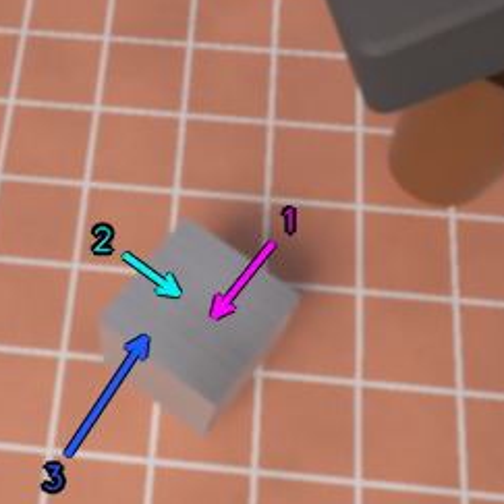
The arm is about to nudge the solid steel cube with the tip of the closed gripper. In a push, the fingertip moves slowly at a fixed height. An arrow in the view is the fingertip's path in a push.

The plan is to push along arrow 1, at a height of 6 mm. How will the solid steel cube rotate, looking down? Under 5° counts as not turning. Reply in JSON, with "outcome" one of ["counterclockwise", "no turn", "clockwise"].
{"outcome": "no turn"}
